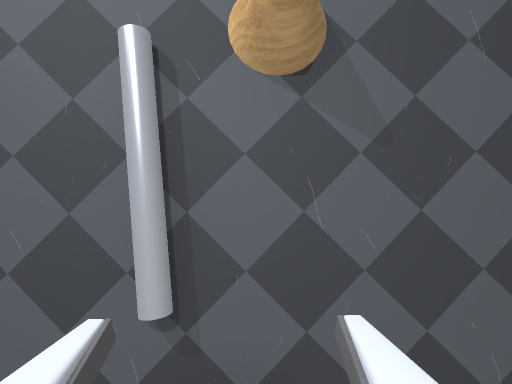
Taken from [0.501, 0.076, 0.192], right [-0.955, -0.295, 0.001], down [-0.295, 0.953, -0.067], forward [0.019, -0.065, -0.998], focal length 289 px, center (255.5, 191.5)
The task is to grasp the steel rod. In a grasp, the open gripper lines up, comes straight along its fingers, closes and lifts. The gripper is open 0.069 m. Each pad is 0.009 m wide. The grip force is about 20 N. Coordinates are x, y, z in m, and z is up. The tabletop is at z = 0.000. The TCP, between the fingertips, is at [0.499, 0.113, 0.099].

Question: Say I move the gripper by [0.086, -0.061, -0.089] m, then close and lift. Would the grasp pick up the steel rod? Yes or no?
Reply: Yes

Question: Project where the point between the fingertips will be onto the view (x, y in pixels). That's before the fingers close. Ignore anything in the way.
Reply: [140, 136]

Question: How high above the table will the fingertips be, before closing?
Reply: 0.010 m
